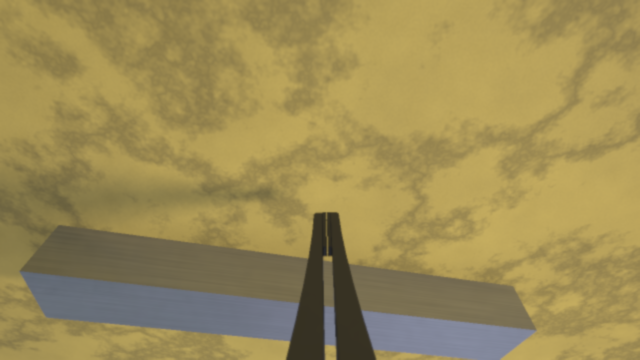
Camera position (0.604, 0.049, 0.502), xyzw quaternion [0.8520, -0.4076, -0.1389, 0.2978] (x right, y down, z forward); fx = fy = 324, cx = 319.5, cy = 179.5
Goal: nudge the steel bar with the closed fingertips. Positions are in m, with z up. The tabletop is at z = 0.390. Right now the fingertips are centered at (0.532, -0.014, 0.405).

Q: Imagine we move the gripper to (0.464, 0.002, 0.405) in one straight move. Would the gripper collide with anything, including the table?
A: Yes.
